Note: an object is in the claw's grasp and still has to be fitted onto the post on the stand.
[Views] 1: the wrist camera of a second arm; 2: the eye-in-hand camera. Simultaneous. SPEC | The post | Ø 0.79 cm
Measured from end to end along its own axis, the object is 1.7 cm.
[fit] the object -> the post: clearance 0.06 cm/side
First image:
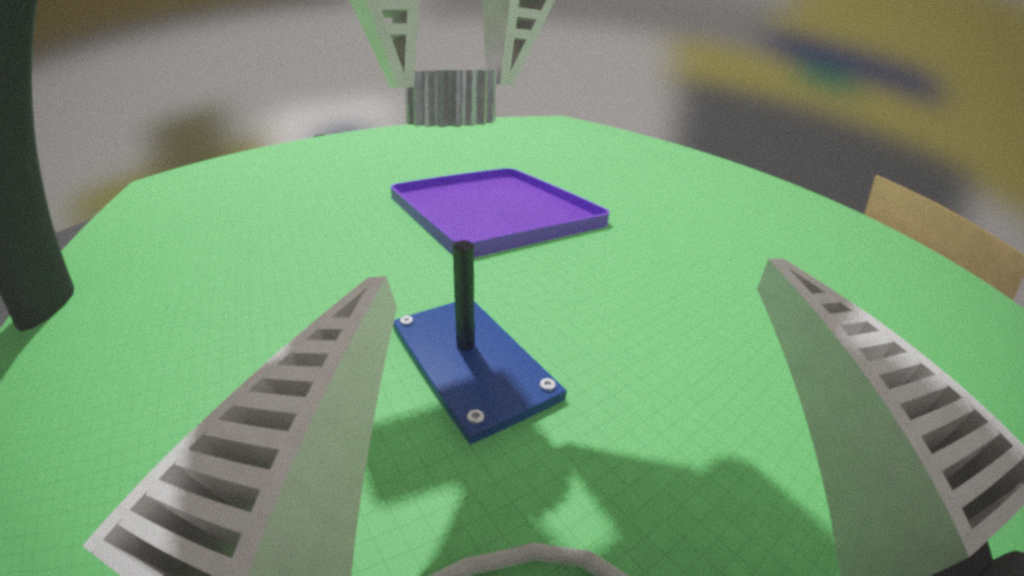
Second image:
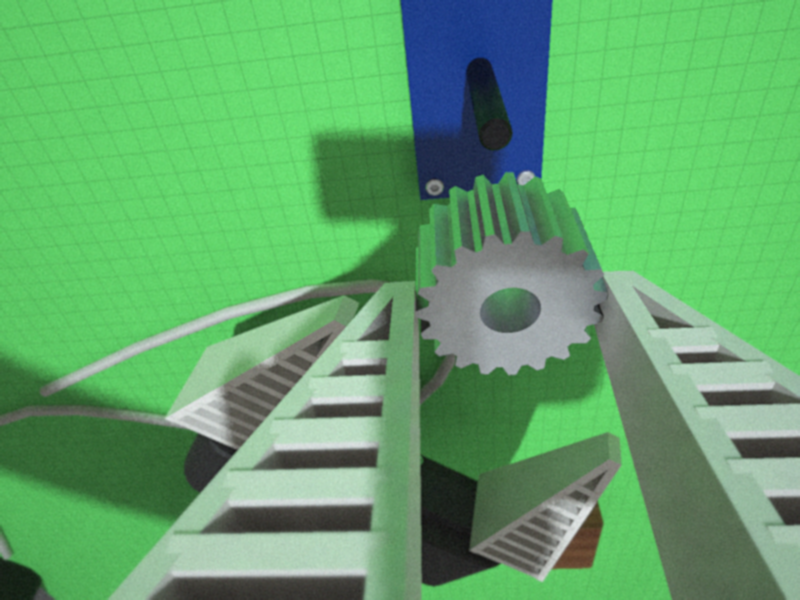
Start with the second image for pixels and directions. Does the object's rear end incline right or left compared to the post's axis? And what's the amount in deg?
0°
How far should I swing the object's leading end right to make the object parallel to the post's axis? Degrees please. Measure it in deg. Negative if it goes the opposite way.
0
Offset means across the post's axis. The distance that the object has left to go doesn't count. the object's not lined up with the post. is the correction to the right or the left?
to the right
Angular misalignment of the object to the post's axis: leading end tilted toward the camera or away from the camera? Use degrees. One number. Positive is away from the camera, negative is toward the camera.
0
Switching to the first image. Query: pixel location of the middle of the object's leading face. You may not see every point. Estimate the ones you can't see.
(450, 121)
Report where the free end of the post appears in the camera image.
(463, 243)
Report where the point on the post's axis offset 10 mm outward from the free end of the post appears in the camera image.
(462, 217)
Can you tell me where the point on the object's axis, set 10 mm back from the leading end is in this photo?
(450, 90)
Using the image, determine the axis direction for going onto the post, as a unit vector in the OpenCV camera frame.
[-0.04, 0.86, 0.50]
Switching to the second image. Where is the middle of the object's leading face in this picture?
(498, 247)
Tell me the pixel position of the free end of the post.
(496, 136)
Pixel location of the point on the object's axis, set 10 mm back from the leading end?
(505, 283)
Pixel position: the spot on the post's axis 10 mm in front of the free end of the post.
(501, 155)
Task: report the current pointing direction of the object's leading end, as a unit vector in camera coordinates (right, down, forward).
[0.03, -0.65, 0.76]
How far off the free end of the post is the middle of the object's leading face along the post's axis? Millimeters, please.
44.0 mm
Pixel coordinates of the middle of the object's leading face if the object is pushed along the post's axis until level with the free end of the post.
(477, 139)
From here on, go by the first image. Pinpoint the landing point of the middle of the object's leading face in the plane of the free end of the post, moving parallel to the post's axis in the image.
(452, 246)
